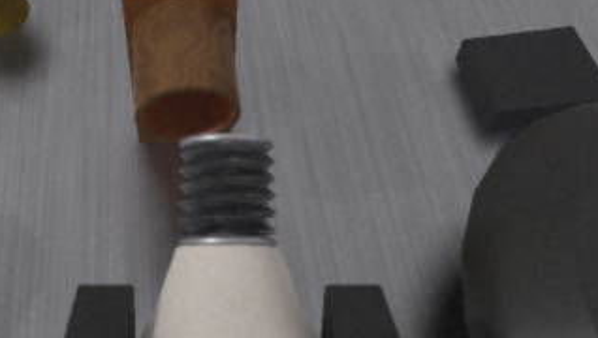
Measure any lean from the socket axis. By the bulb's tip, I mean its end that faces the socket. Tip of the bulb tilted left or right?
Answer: Right

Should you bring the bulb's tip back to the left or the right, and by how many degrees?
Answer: The left, 6°

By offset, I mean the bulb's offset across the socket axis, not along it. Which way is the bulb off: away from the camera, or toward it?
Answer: toward

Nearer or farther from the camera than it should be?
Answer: nearer

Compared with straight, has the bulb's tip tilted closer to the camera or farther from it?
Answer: Closer to the camera.

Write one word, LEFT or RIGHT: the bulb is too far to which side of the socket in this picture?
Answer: RIGHT

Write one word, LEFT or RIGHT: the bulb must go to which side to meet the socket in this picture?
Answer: LEFT
